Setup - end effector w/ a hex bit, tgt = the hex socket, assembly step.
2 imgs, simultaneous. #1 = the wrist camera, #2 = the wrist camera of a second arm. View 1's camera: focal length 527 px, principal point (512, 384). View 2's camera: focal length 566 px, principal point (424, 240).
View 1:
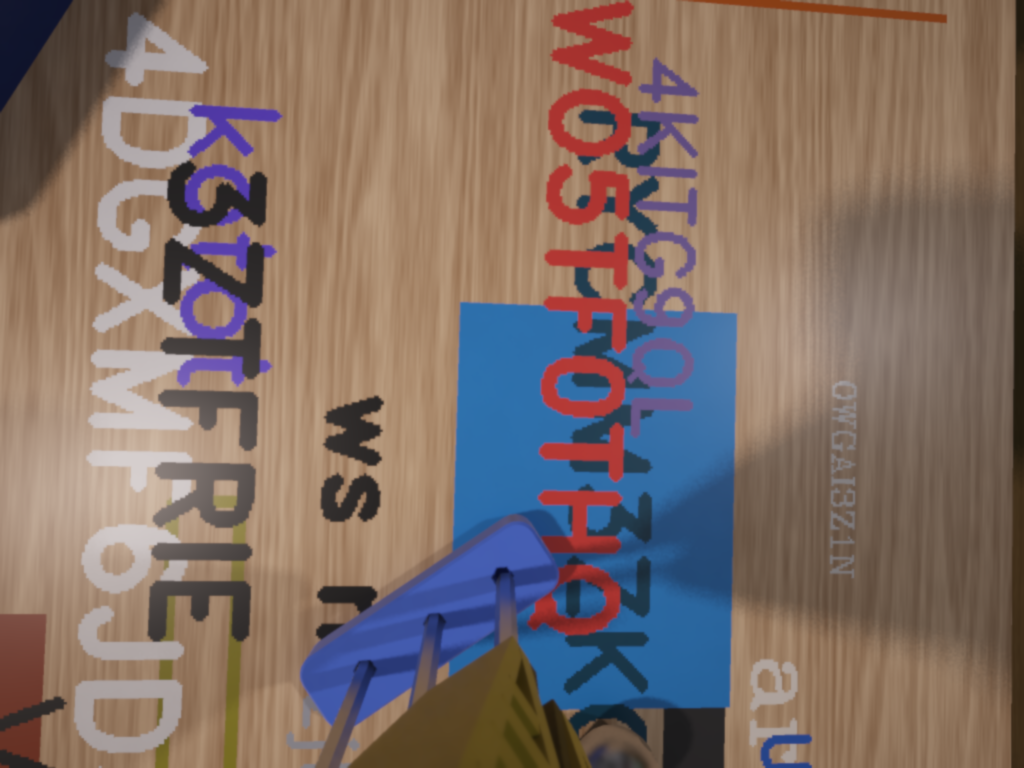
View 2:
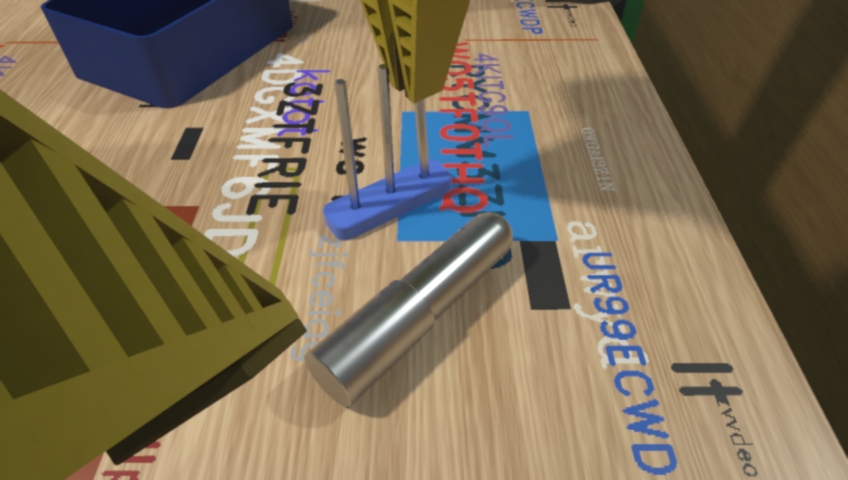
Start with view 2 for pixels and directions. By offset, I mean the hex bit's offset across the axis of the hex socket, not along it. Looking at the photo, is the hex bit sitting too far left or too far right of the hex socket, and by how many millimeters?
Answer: Too far right, 0.7 mm

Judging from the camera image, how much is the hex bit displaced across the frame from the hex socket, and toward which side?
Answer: 0.7 mm toward the right

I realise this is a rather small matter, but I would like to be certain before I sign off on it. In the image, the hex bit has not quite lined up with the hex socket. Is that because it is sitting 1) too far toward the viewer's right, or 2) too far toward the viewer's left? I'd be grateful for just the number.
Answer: 1

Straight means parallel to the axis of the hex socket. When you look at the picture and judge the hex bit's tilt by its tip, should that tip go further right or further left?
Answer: The tip should go further left.

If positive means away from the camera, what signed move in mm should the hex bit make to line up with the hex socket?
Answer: +0.9 mm
